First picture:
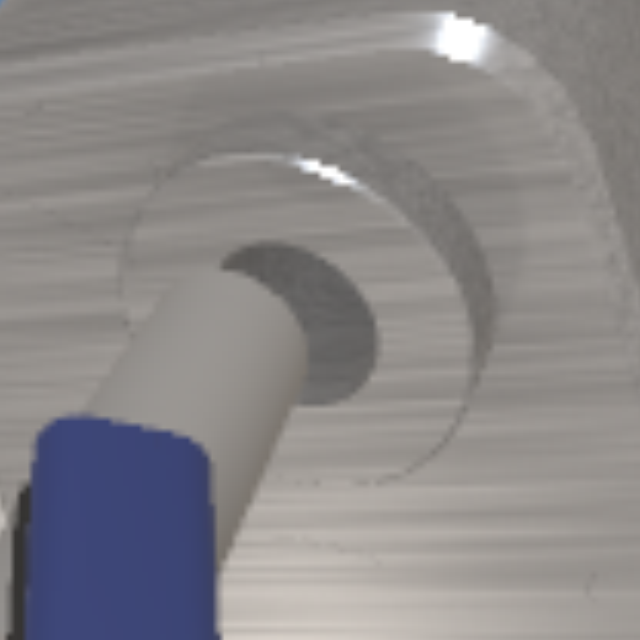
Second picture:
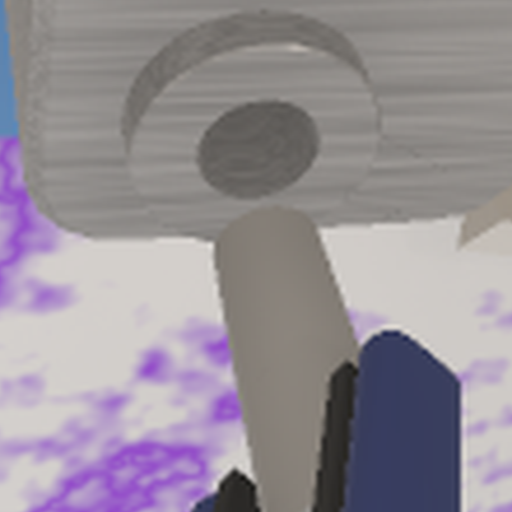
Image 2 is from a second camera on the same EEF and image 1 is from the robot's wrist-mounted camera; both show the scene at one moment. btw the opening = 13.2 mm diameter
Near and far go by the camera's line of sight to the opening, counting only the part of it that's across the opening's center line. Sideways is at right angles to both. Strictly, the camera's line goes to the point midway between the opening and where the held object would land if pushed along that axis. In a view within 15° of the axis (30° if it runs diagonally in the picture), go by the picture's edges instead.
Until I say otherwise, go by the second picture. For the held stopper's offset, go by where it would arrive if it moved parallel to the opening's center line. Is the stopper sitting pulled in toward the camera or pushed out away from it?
Pushed out away from the camera, 4.5 mm.
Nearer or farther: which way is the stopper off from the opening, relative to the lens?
Farther
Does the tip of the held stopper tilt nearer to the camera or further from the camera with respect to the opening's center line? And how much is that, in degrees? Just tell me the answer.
0°
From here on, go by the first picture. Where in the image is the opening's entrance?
(290, 325)
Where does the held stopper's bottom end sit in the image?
(231, 340)
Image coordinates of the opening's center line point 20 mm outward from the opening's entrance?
(195, 504)
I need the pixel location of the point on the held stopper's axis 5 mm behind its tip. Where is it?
(206, 385)
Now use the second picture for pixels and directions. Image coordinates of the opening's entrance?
(258, 149)
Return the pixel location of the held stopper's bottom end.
(266, 247)
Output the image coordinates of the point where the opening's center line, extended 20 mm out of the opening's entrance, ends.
(297, 285)
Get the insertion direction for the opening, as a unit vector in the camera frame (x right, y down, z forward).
[-0.28, -0.51, 0.81]
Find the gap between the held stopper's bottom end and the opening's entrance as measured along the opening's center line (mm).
9.5 mm
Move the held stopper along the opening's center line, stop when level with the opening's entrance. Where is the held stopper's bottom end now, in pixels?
(250, 185)
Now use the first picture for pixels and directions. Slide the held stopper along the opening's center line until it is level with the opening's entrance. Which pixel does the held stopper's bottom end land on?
(274, 264)
